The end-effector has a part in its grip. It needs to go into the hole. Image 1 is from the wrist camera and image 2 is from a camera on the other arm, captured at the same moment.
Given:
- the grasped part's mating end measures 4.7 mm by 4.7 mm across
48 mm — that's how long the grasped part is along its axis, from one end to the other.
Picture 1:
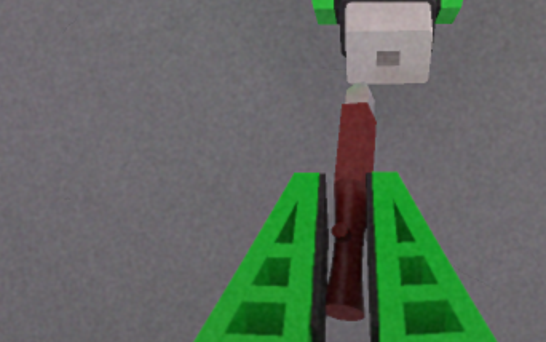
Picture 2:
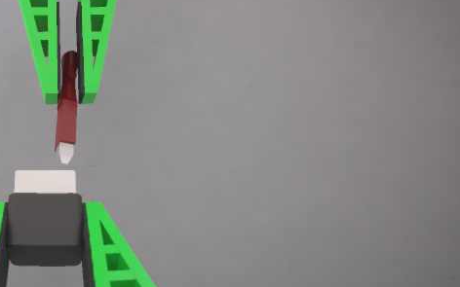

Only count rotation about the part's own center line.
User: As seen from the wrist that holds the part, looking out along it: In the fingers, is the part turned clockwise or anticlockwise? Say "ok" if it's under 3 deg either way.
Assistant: Anticlockwise

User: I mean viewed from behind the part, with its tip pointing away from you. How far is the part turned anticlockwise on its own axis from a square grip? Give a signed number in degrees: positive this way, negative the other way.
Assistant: 15

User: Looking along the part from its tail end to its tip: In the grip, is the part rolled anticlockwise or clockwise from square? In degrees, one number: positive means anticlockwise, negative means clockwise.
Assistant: 15

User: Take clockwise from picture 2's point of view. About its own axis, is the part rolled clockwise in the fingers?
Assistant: Yes

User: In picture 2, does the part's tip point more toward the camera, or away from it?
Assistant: Toward
